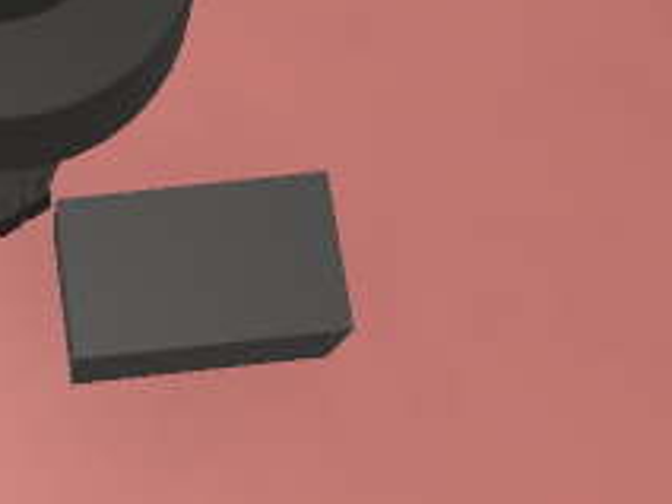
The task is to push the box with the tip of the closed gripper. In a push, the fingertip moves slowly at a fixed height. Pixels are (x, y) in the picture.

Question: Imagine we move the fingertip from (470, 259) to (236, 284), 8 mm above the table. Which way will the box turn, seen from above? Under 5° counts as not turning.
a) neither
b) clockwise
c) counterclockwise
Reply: a
